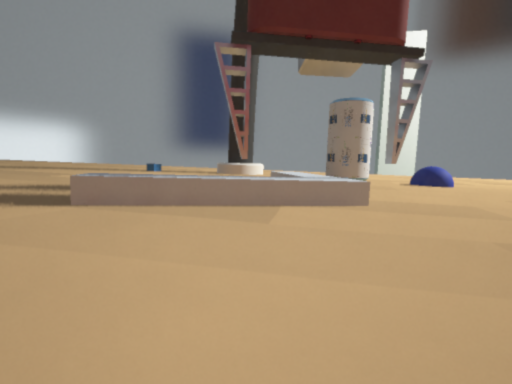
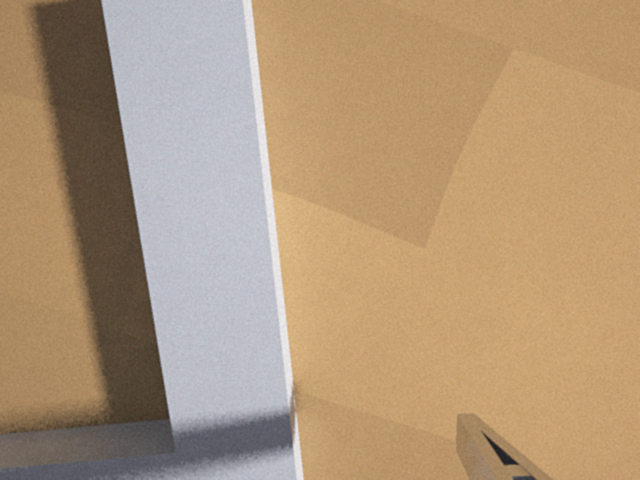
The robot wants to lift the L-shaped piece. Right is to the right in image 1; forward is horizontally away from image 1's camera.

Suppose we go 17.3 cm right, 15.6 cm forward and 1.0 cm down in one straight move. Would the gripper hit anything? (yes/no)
no
